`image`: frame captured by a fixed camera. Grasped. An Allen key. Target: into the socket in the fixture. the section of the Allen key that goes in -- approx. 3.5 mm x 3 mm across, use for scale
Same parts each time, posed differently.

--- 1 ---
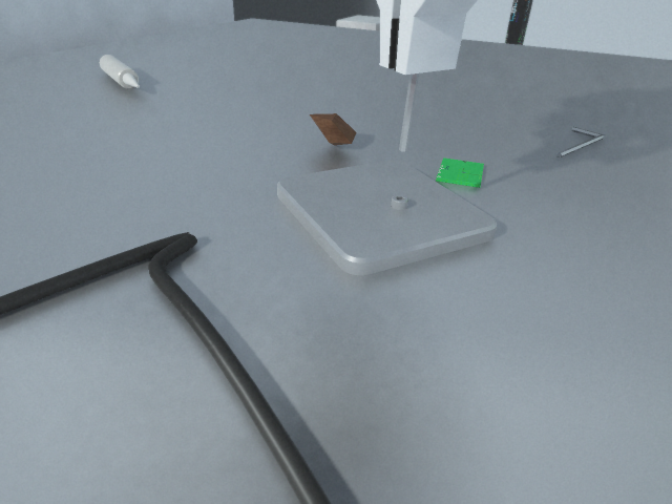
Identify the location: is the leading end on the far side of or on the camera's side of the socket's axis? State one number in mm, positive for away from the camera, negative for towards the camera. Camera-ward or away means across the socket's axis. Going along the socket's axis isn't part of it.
-2.3
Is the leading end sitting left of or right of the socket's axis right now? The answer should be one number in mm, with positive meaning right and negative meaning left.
-1.1
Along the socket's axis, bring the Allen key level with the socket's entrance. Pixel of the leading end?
(397, 200)
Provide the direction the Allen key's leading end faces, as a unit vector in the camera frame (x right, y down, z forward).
[-0.08, 0.85, 0.53]

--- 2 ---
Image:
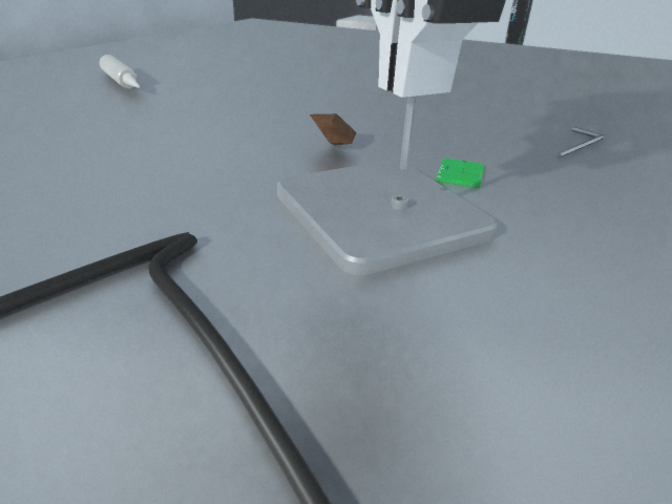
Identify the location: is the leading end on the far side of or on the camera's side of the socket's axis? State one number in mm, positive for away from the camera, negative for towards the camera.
0.0
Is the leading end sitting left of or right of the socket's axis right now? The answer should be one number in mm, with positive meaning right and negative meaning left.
0.0
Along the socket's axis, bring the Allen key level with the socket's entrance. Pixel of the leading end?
(400, 198)
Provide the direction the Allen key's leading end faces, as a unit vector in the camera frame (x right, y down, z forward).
[-0.03, 0.84, 0.54]

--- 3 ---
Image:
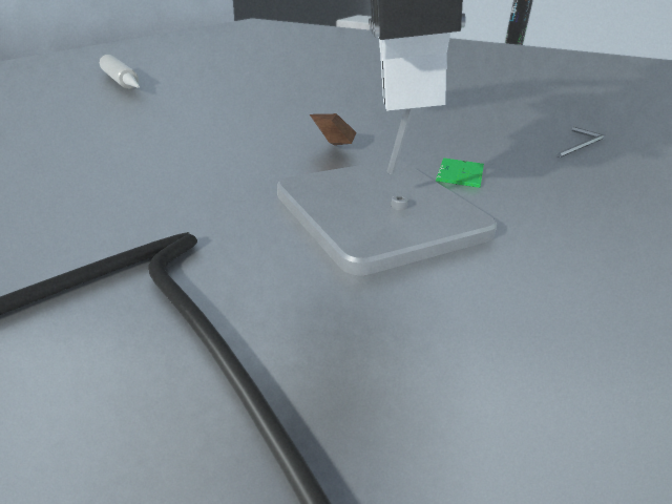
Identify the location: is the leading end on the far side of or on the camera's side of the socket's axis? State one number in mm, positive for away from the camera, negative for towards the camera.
8.3
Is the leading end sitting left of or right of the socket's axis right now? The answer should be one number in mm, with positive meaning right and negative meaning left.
-5.7
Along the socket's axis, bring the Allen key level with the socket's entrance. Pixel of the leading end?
(388, 189)
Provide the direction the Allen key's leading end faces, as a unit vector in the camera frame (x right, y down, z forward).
[-0.19, 0.77, 0.61]
